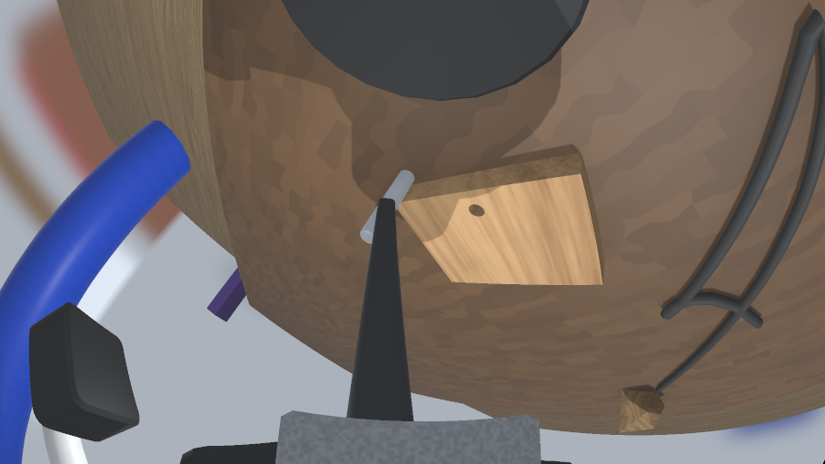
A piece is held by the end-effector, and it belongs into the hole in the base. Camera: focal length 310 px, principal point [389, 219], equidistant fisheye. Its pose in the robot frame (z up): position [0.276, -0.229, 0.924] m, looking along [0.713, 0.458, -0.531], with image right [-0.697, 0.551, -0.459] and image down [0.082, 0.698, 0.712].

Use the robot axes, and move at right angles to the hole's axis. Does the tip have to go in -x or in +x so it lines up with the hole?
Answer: -x

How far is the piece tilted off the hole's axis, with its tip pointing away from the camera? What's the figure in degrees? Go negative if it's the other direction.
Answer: +5

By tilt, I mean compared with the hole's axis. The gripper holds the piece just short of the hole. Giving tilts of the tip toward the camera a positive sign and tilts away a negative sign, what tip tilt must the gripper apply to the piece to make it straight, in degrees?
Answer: +5°

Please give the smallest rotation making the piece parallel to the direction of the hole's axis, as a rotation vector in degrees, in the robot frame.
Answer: [-2, 5, 0]

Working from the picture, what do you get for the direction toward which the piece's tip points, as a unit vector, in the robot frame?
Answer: [0.08, 0.03, -1.00]

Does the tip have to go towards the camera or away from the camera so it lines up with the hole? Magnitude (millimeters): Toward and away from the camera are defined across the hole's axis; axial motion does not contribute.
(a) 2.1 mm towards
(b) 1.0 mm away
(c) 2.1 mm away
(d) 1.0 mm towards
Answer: c

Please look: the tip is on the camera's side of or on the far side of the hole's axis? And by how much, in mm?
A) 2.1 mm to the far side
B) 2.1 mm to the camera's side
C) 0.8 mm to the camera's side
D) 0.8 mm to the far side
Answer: B

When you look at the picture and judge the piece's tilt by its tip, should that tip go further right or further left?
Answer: The tip should go further right.

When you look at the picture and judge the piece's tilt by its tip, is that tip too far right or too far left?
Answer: The tip is too far left.

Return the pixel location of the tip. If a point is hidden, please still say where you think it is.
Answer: [407, 175]

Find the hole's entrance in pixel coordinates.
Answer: [476, 210]

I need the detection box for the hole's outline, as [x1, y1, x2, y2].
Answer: [468, 204, 484, 216]

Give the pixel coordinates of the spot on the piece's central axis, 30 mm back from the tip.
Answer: [371, 231]

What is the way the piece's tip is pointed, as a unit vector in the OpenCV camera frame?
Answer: [0.42, -0.68, 0.60]

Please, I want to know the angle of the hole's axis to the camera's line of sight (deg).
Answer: 49°

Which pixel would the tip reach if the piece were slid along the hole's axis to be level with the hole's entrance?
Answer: [410, 170]
